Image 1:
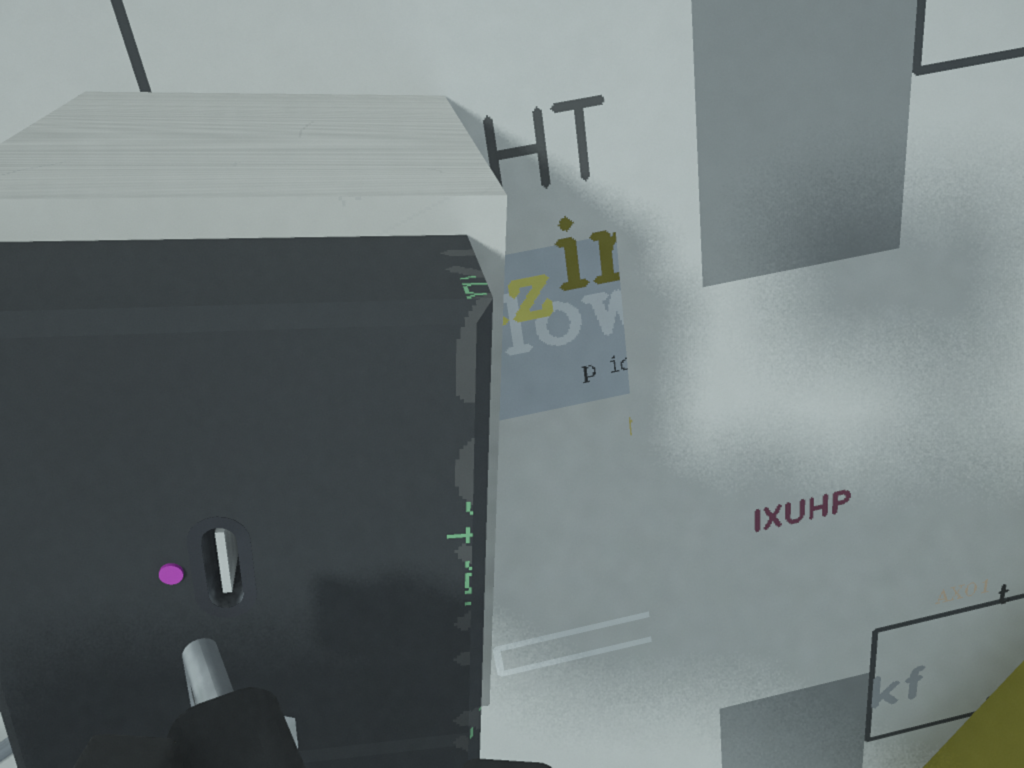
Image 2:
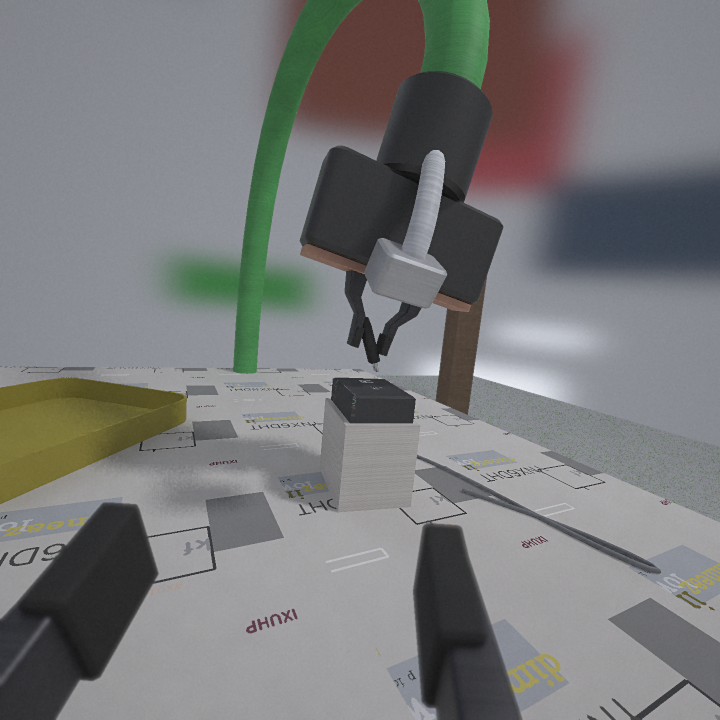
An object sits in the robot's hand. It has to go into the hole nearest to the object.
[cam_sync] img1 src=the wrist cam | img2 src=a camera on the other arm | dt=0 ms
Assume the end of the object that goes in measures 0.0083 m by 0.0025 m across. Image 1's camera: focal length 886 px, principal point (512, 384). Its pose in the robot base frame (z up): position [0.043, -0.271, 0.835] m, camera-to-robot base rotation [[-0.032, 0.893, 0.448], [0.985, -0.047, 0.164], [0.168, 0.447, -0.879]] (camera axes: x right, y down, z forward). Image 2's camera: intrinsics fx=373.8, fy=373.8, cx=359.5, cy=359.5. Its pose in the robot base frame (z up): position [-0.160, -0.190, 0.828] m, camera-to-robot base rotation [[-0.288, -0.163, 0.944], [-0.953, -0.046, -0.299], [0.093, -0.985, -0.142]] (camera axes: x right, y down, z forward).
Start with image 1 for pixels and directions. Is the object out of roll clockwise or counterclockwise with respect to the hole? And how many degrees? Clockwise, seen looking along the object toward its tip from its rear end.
0.0°
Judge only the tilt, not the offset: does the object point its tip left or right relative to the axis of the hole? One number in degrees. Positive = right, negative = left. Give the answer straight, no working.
-19.6
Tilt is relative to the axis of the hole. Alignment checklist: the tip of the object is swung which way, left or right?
left
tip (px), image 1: (203, 677)
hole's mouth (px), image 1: (222, 568)
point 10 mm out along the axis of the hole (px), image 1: (207, 648)
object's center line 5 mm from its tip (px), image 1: (219, 725)
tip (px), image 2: (376, 370)
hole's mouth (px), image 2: (375, 388)
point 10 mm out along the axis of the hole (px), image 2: (376, 374)
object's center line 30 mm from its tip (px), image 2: (366, 331)
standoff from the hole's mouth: 13 mm
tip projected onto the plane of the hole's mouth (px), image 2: (374, 388)
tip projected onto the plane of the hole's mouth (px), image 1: (223, 570)
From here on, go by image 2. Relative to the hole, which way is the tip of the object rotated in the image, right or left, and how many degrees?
Right, 19.2 degrees
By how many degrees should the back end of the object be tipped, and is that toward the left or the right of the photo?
19.2°, toward the right.
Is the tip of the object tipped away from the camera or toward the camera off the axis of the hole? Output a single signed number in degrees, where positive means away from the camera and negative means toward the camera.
5.5
